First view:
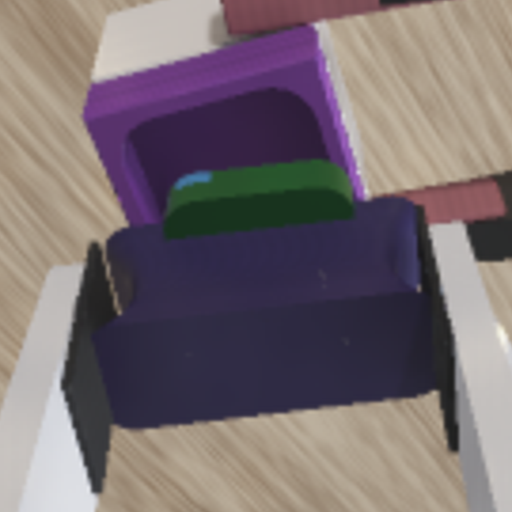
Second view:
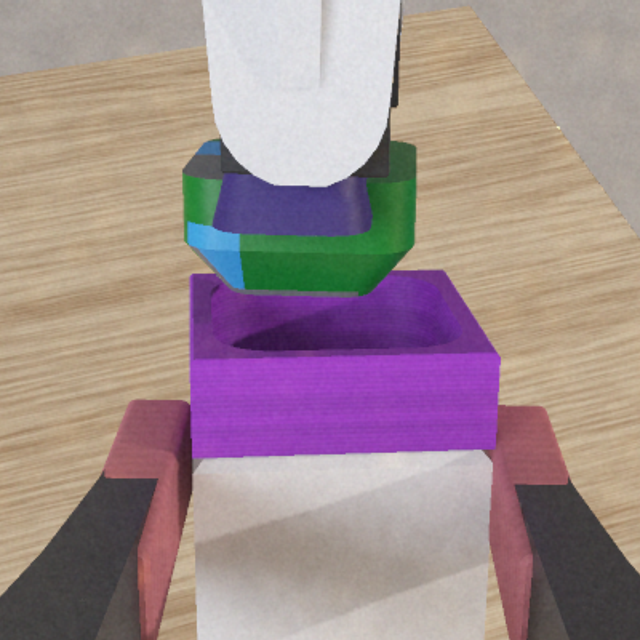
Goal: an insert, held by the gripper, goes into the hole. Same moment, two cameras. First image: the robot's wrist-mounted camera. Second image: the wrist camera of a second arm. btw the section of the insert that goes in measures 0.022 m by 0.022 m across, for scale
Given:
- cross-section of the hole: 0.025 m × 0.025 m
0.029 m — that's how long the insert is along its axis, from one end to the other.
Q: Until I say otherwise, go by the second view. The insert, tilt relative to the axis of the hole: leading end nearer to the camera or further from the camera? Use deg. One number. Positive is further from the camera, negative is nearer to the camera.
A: 0

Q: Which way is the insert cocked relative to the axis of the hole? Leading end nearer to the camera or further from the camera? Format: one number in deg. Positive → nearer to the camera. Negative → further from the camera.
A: 0

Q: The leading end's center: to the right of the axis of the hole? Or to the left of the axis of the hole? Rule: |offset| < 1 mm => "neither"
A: left

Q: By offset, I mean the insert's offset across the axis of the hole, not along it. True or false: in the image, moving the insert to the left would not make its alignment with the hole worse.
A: False

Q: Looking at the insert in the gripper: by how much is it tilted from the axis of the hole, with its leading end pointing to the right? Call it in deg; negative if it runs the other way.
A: 0

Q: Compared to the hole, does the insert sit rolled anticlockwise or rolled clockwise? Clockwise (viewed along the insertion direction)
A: clockwise

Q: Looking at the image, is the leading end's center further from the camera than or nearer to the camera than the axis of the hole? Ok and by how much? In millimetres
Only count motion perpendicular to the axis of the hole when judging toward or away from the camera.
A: nearer, 3 mm

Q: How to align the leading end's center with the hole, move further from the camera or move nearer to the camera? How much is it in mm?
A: further, 3 mm

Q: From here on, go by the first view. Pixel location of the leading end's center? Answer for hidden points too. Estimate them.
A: (268, 224)

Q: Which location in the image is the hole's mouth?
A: (237, 191)

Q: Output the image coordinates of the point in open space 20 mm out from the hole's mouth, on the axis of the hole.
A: (235, 276)

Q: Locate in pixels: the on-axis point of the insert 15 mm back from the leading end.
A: (268, 290)

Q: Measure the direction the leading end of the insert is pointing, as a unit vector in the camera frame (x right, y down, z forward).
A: [-0.09, -0.60, 0.80]

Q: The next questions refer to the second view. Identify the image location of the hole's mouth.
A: (331, 309)

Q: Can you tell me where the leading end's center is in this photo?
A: (304, 275)

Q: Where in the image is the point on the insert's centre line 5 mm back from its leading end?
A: (304, 227)

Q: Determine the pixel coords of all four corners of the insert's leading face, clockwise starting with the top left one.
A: (243, 255), (376, 259), (372, 298), (226, 294)

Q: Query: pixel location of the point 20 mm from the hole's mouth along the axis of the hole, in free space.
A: (333, 117)

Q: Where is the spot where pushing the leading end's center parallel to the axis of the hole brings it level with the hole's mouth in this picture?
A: (304, 319)

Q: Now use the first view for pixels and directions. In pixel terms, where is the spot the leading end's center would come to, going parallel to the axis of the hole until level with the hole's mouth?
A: (267, 206)

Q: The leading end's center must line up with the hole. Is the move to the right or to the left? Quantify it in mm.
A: left, 4 mm

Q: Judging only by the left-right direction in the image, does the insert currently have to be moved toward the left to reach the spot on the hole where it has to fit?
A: Yes
